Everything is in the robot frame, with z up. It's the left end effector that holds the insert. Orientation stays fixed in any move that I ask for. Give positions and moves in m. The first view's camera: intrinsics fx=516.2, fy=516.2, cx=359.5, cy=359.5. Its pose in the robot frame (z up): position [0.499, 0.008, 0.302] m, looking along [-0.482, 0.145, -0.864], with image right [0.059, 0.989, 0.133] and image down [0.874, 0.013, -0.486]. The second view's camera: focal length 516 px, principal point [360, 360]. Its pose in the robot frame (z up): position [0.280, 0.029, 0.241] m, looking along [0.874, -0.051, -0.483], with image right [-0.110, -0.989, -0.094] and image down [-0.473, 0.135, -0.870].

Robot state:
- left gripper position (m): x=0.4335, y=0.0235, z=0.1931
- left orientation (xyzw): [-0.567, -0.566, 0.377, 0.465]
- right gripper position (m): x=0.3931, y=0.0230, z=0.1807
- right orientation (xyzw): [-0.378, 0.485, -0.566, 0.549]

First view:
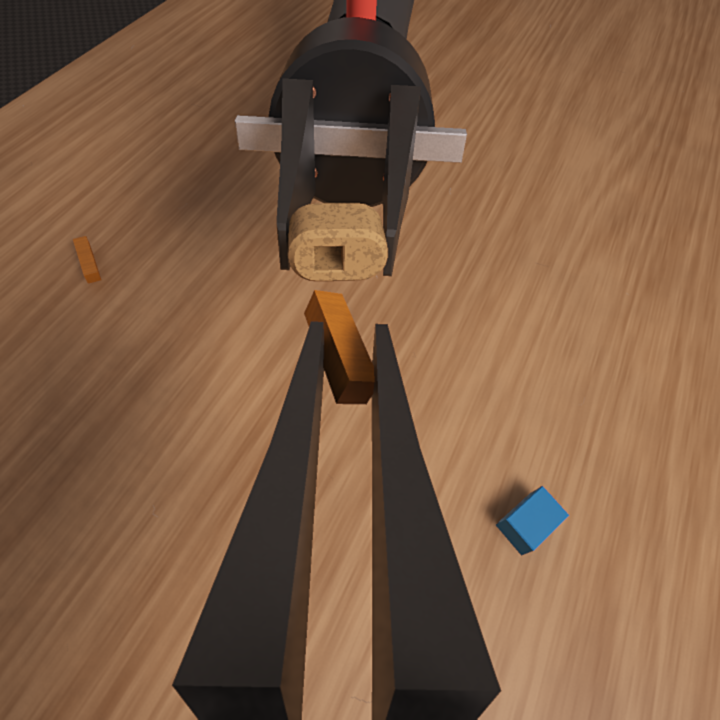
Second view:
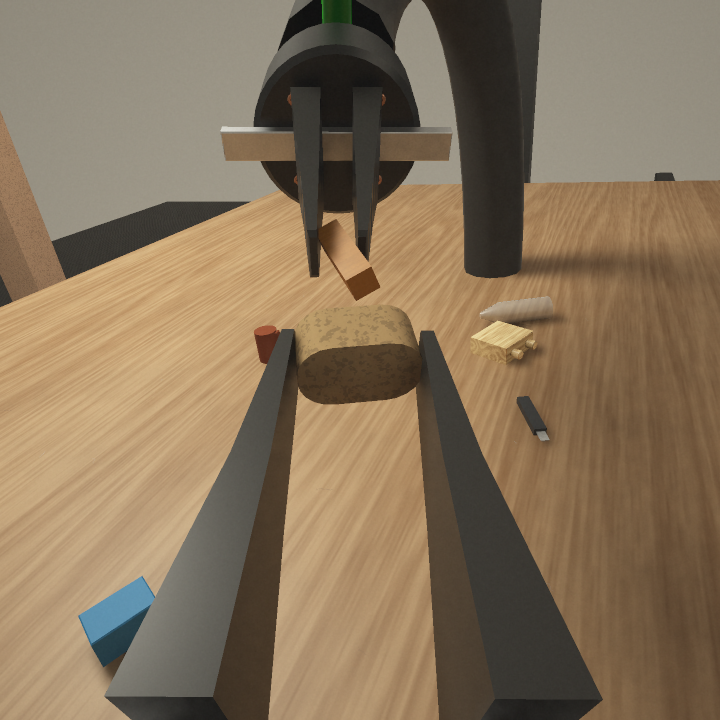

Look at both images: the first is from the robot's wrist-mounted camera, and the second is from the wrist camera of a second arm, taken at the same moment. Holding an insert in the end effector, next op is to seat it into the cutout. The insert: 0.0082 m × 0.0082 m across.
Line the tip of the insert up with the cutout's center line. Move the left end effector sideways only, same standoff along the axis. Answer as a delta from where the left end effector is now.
x=0.0000, y=0.0026, z=0.0002
